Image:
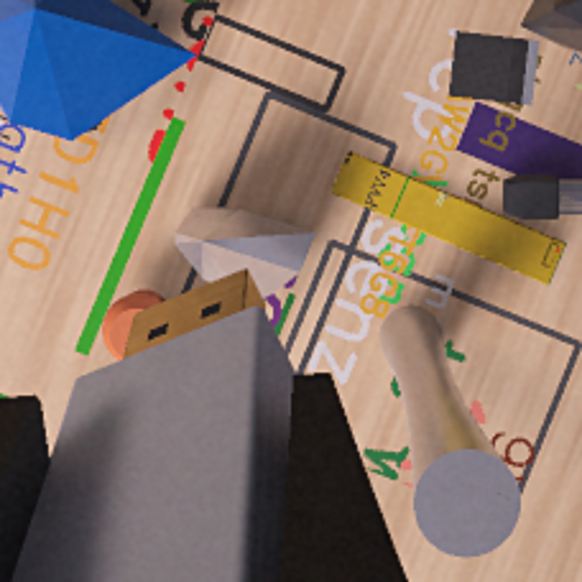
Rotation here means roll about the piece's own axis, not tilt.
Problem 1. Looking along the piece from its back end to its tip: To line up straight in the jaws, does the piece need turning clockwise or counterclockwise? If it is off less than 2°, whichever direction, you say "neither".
clockwise
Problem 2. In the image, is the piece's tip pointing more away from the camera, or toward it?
away
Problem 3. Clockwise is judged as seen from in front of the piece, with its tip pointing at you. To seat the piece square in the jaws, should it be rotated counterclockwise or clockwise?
counterclockwise
